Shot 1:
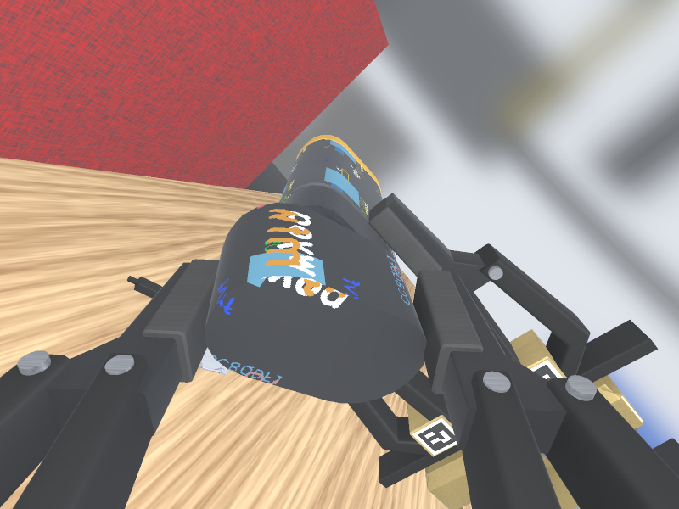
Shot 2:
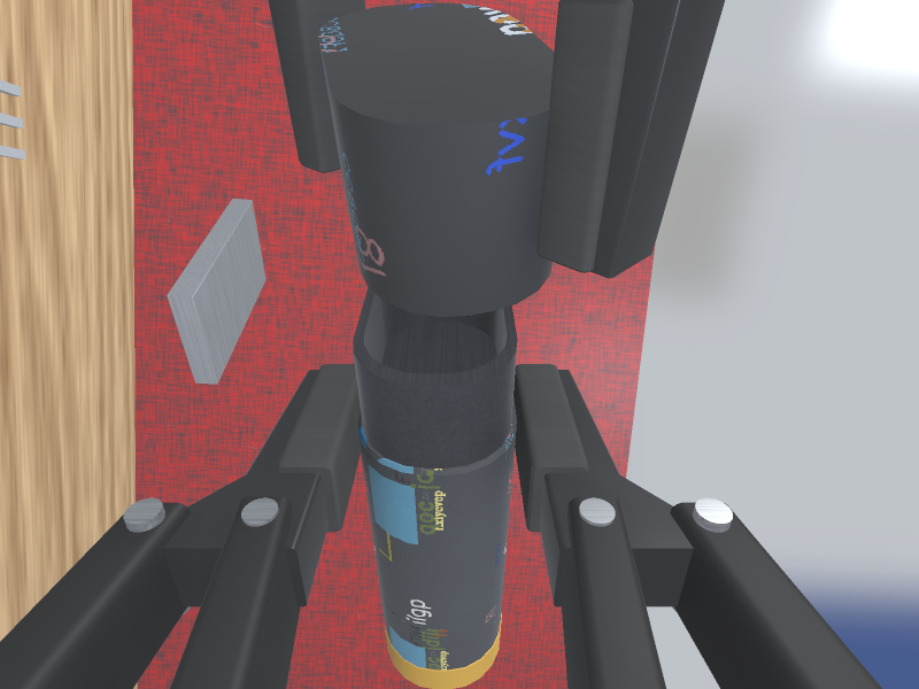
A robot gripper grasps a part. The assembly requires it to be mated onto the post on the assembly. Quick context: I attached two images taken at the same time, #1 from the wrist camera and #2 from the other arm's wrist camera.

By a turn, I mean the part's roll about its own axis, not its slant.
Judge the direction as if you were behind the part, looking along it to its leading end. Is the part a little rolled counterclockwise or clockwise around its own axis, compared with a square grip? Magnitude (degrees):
32 deg clockwise

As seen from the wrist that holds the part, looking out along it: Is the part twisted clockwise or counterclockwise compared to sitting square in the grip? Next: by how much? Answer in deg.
32 deg clockwise

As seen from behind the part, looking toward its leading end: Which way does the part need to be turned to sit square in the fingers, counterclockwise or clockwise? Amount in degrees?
32 deg counterclockwise
